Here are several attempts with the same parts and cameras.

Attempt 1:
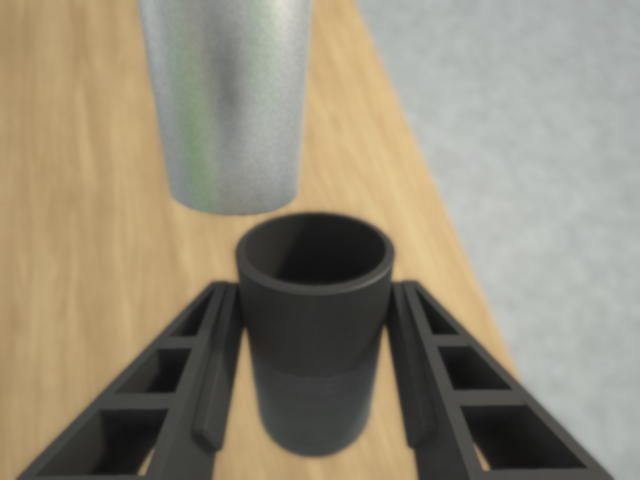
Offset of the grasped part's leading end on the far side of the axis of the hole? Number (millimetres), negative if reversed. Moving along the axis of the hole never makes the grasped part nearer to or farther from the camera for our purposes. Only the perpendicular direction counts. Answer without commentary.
4

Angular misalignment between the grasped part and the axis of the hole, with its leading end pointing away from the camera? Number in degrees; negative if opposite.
2

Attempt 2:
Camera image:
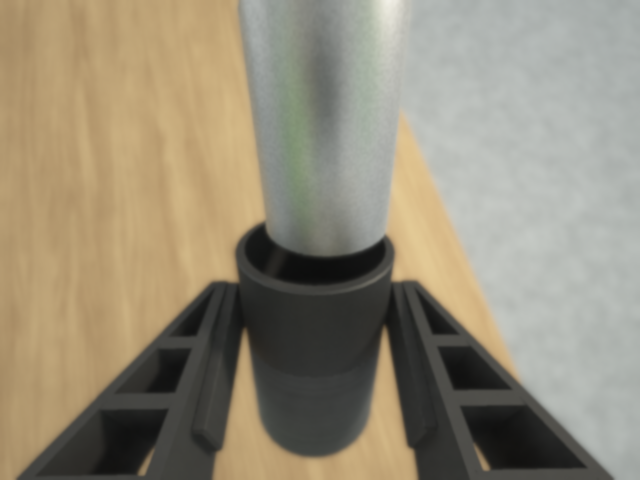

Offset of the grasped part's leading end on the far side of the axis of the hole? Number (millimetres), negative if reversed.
1

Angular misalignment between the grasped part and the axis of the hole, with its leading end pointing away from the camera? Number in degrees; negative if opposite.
3

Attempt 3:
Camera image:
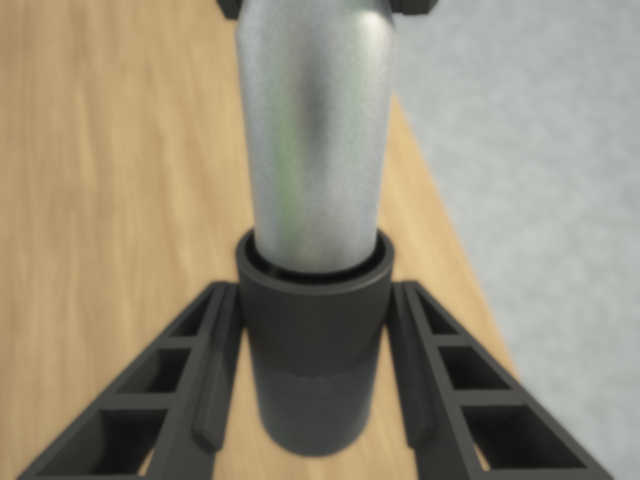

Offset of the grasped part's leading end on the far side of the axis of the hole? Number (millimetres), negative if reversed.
0

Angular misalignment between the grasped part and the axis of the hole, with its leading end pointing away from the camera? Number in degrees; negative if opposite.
0

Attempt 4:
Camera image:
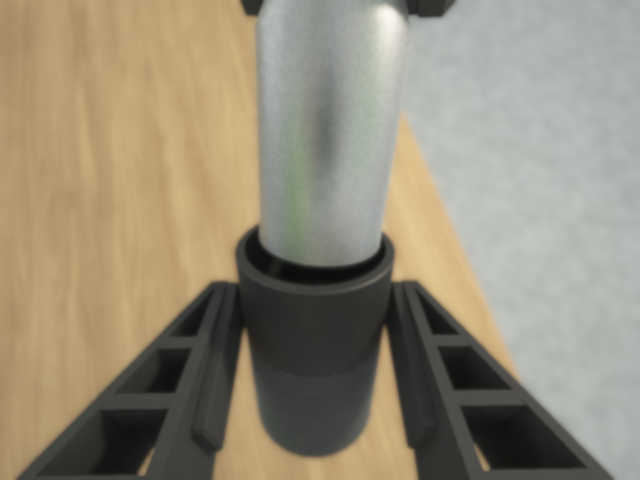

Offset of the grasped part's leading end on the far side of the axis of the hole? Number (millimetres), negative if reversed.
0

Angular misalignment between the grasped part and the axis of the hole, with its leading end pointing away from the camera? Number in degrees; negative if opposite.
-4
